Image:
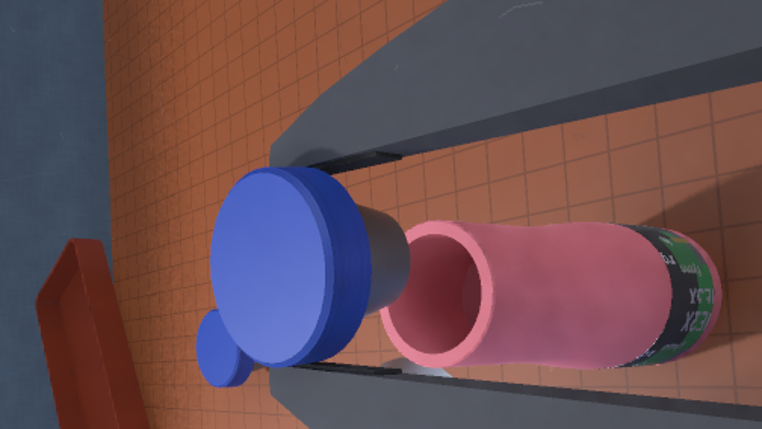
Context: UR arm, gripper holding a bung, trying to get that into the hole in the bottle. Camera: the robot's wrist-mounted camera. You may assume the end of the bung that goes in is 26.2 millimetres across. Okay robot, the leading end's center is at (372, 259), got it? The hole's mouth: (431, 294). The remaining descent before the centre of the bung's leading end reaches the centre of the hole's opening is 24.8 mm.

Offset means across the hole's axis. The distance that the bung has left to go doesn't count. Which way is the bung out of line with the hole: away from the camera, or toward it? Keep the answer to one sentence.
It is out of line toward the camera.

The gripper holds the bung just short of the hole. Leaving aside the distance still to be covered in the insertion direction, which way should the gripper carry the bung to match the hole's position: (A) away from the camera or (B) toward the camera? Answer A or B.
A

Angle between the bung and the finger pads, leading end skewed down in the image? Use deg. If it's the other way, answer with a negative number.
-5

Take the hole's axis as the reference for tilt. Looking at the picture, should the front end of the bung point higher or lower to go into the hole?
lower

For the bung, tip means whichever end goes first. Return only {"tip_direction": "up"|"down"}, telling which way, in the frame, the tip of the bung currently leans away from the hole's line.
{"tip_direction": "up"}

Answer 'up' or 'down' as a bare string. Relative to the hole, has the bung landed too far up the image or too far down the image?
up

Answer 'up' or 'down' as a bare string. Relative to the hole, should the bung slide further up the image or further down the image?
down
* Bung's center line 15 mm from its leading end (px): (314, 264)
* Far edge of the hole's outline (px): (386, 292)
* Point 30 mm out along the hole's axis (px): (328, 293)
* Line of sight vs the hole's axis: 42 degrees
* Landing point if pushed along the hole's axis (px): (458, 263)
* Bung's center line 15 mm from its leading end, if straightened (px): (314, 257)
